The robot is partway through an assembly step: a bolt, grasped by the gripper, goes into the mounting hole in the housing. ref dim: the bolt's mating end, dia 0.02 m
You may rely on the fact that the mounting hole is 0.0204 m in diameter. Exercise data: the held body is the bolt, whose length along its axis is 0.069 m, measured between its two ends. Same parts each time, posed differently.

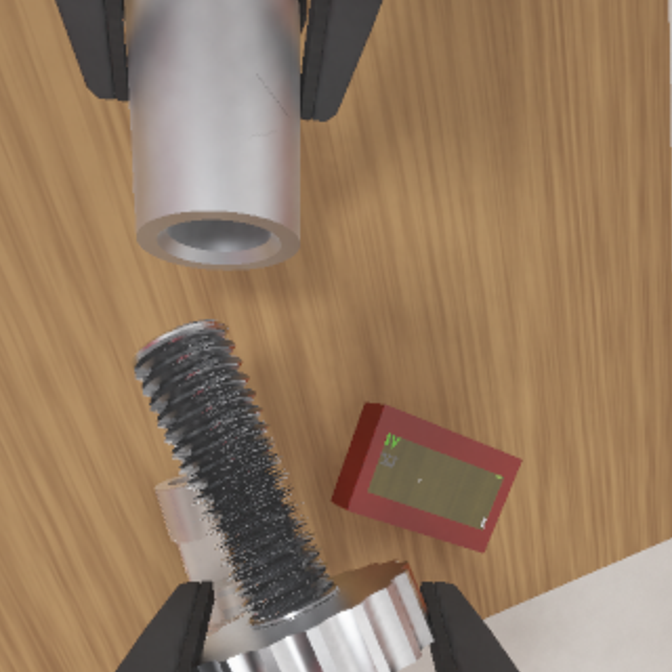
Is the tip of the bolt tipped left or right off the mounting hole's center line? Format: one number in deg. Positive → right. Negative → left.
-22
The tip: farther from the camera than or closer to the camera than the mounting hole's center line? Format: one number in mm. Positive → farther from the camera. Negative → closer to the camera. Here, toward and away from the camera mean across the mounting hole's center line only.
-9.5
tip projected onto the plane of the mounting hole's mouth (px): (173, 223)

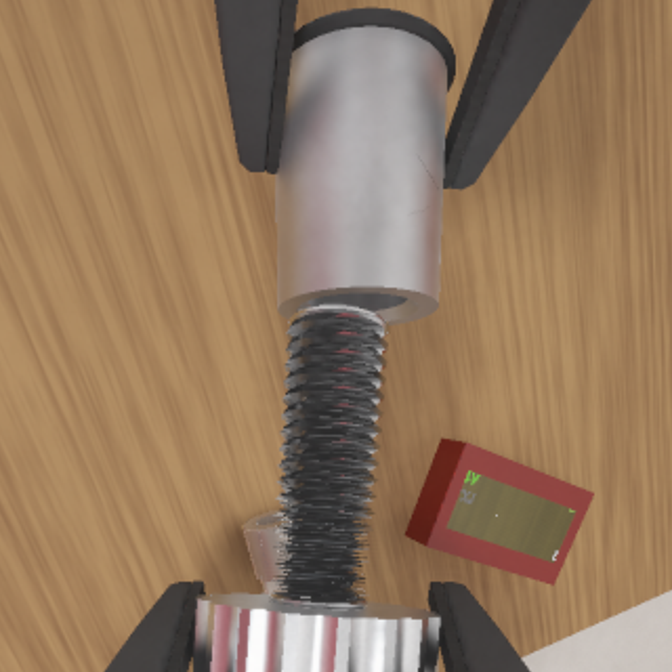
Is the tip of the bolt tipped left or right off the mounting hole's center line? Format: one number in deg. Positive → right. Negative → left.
4
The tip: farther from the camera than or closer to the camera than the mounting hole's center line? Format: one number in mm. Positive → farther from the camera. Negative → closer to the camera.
-5.2
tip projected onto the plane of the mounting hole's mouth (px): (338, 303)

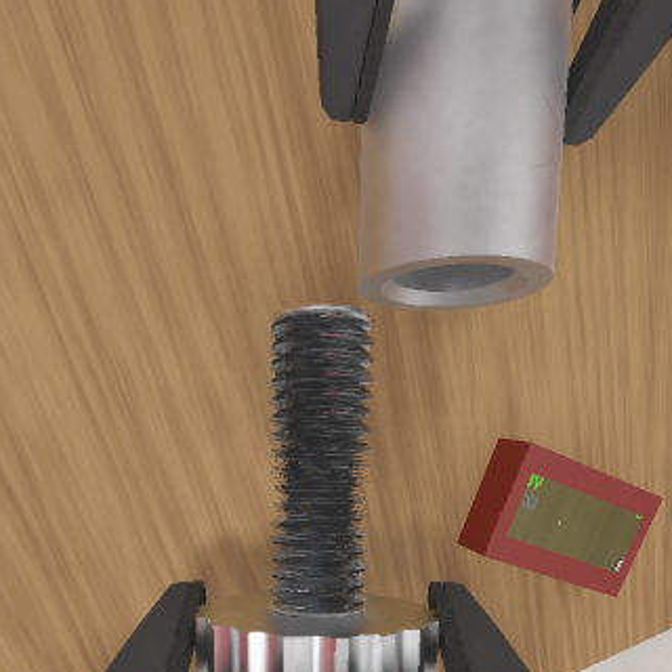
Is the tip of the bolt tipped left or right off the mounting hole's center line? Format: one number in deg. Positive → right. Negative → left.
1
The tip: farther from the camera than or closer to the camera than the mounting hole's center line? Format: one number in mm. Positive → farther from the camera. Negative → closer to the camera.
4.8
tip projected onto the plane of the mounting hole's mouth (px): (322, 300)

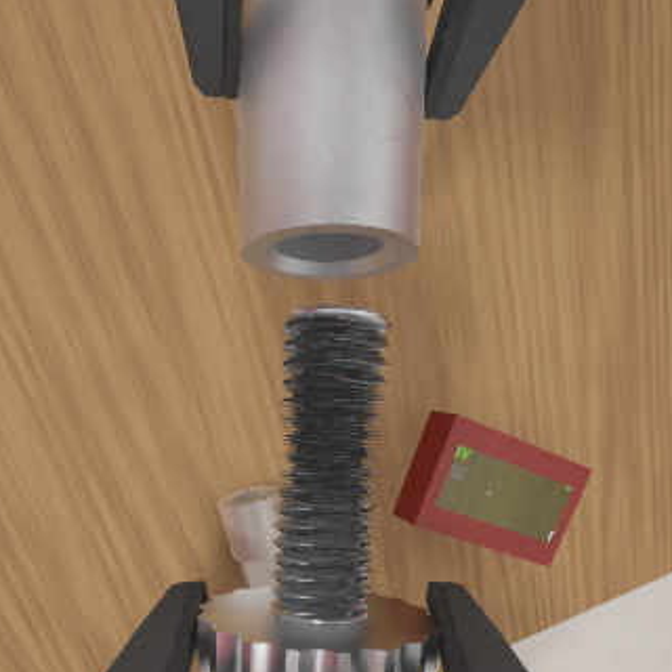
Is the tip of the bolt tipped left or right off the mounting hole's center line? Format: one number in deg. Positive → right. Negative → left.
3
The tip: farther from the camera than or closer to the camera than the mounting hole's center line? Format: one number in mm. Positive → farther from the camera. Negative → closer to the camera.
-3.6
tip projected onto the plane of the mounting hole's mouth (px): (337, 249)
